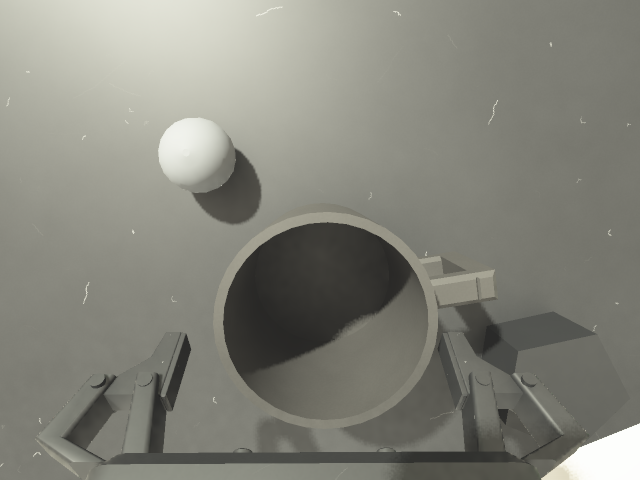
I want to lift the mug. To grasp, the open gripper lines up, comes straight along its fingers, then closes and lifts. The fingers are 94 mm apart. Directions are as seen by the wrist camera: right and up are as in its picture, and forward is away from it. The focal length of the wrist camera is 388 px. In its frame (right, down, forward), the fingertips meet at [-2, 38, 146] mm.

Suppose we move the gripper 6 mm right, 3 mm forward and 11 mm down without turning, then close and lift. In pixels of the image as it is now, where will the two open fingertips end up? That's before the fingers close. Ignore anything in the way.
[207, 366] and [452, 366]

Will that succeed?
Yes.

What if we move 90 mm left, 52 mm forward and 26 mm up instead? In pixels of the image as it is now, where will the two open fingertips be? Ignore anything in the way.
[47, 262] and [232, 262]

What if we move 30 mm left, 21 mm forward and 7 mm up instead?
[136, 311] and [355, 311]

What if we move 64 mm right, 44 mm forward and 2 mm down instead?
[350, 320] and [541, 320]

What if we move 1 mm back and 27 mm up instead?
[188, 268] and [440, 268]

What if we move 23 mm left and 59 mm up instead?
[127, 184] and [378, 185]

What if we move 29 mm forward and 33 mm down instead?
[211, 397] and [419, 396]

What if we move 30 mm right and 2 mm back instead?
[268, 342] and [522, 341]
